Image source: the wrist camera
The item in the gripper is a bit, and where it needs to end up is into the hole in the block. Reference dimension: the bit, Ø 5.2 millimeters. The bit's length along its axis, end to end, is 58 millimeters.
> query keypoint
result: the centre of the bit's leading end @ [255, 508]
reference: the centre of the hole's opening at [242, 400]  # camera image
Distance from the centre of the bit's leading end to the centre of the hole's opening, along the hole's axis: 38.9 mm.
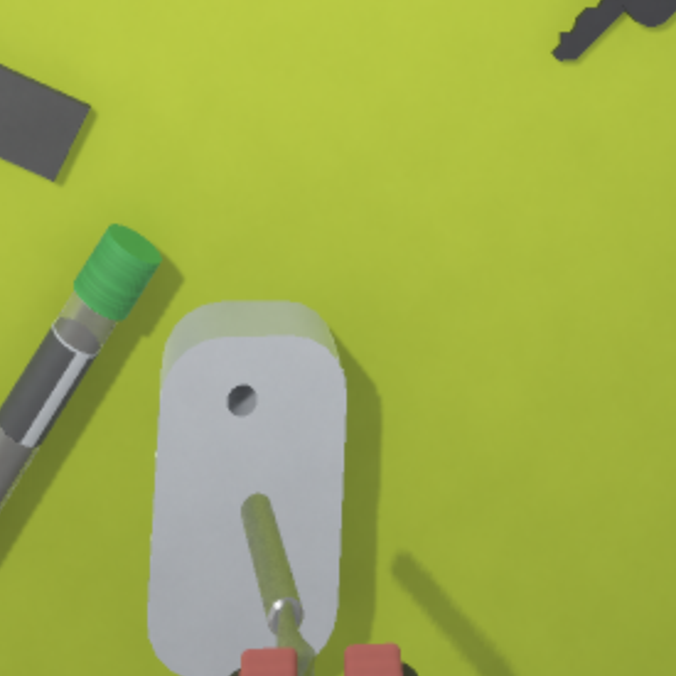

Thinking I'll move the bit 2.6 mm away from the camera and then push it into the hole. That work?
Not yet. Tilt the bit's rear end 6° left, pivoting on its leading end. Then make that move, and guide it straight in.
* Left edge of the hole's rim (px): [227, 403]
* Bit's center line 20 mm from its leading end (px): [278, 590]
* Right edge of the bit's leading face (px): [267, 504]
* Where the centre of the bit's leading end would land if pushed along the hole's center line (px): [243, 387]
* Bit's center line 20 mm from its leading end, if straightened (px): [264, 594]
